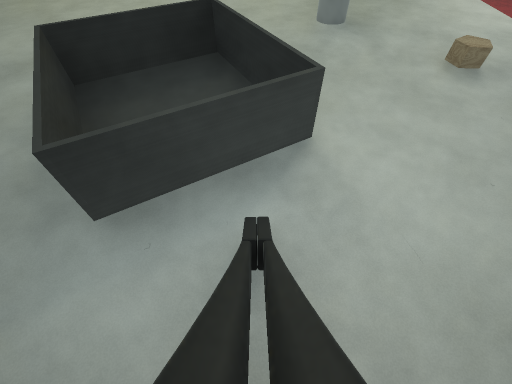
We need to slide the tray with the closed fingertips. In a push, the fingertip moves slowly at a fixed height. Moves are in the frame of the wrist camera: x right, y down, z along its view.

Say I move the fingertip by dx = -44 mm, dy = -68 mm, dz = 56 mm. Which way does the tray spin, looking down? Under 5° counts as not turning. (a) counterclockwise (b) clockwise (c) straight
c
